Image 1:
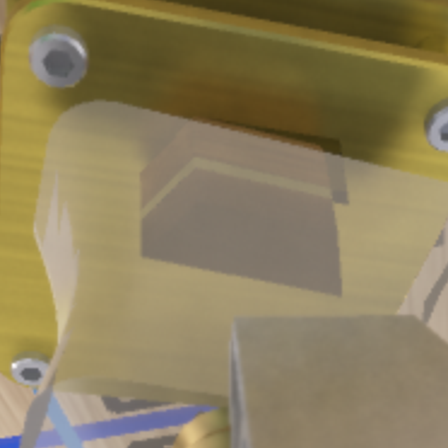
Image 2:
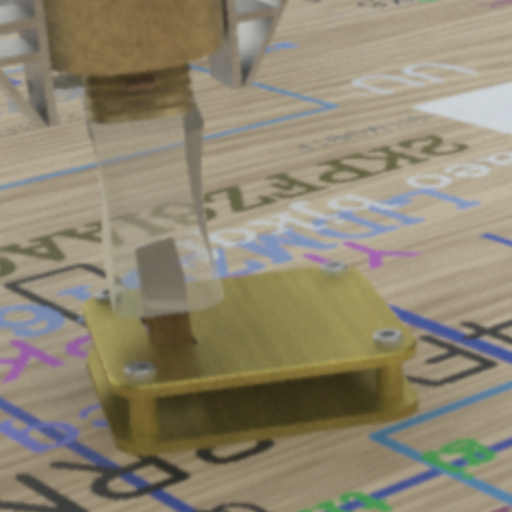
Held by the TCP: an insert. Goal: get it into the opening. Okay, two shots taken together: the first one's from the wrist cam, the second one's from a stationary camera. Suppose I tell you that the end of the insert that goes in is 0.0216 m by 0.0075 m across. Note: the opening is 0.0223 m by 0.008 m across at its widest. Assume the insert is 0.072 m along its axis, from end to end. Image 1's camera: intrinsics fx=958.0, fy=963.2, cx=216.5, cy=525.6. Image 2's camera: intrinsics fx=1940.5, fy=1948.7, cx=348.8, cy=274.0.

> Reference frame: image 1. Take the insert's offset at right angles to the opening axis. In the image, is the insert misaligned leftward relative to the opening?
Yes

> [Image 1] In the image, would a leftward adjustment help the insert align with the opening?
No

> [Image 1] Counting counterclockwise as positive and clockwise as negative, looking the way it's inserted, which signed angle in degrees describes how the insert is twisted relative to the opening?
-4°

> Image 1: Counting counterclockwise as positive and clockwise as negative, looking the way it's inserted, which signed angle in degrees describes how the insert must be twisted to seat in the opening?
4°

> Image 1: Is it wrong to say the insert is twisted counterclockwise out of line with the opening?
Yes

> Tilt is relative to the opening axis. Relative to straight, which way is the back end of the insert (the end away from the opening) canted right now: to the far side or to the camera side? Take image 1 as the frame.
Camera side

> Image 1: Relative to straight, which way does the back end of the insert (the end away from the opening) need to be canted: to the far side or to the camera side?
Far side

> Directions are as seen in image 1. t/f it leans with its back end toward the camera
true

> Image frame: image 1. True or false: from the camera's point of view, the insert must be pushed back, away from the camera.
True
